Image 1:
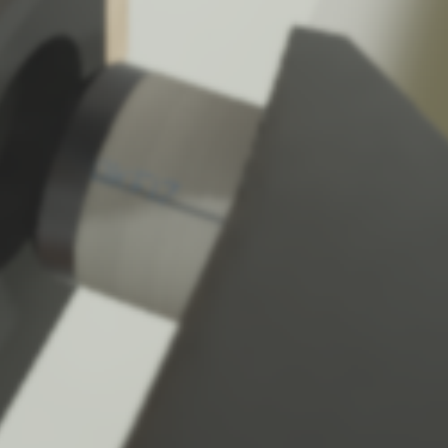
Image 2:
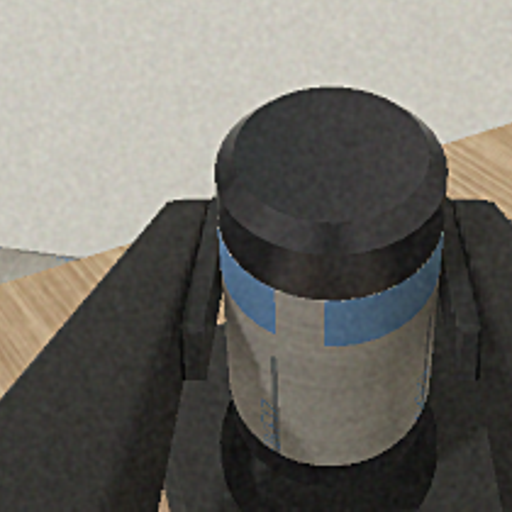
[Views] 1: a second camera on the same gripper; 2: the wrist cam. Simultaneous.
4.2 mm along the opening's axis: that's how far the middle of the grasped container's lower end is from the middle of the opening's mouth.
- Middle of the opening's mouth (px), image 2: (329, 434)
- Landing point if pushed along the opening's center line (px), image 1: (36, 148)

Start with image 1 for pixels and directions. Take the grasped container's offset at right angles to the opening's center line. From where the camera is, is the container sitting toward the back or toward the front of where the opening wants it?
back

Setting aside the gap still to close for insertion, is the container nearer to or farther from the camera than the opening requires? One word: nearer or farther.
farther
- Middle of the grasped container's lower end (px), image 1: (70, 161)
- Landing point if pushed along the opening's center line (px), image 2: (329, 417)
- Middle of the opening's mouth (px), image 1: (26, 156)
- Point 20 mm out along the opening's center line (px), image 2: (328, 330)
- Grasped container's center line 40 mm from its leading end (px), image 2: (331, 152)
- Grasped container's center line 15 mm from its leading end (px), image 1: (202, 208)
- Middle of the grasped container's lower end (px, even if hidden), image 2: (329, 397)

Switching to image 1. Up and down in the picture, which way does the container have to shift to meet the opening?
Down
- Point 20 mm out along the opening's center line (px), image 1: (202, 221)

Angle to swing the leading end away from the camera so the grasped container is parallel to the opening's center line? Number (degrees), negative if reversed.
1

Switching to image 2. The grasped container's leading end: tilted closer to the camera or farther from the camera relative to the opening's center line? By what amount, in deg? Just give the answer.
Closer, 1 degree
